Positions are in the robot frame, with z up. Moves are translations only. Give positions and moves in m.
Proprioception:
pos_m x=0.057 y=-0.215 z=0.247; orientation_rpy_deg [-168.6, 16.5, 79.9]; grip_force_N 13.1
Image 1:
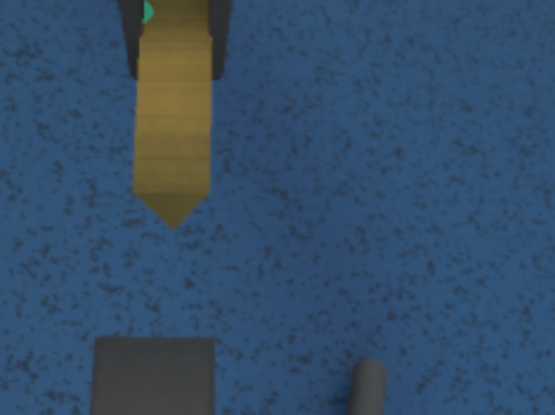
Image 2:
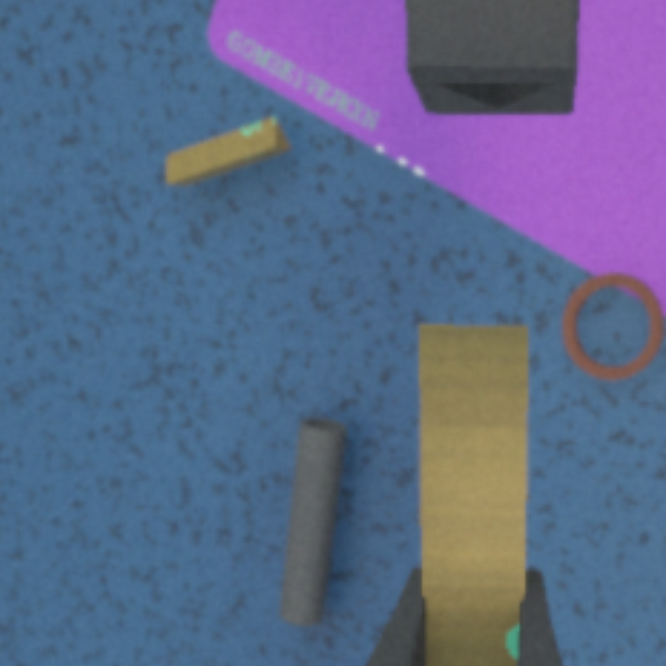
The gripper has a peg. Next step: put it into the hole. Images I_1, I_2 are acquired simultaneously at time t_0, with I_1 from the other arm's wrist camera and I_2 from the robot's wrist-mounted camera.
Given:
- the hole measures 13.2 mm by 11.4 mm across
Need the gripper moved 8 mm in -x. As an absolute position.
x=0.049 y=-0.215 z=0.247
